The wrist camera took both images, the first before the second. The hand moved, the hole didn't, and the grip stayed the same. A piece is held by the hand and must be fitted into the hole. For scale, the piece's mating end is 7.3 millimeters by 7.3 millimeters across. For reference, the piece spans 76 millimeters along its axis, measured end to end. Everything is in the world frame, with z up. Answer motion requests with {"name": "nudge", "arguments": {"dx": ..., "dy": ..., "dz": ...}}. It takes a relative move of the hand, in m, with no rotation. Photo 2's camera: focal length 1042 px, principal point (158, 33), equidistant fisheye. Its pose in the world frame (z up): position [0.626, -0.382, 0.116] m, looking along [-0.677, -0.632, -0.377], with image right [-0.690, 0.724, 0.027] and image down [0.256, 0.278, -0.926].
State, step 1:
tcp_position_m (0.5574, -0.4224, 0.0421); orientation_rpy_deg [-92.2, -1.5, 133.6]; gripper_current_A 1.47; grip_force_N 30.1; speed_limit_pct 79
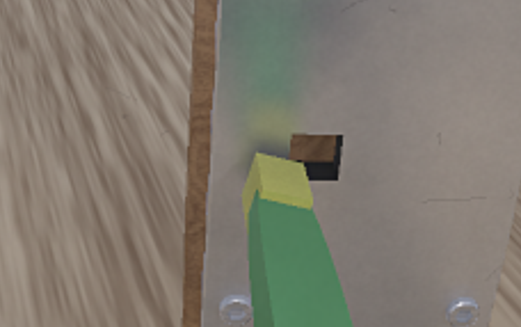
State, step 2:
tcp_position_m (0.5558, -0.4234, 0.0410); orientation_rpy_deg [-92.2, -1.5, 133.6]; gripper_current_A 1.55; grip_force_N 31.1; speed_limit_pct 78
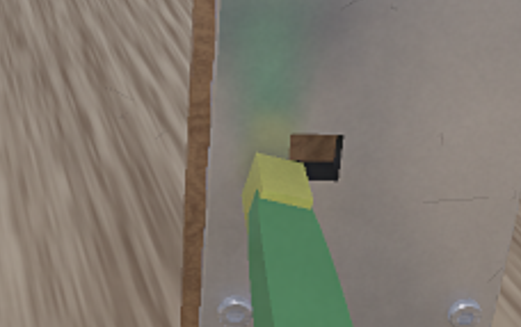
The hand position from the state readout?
(0.5558, -0.4234, 0.0410)

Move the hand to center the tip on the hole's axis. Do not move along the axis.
{"name": "nudge", "arguments": {"dx": -0.0040, "dy": 0.0045, "dz": 0.0034}}

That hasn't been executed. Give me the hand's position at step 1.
(0.5574, -0.4224, 0.0421)
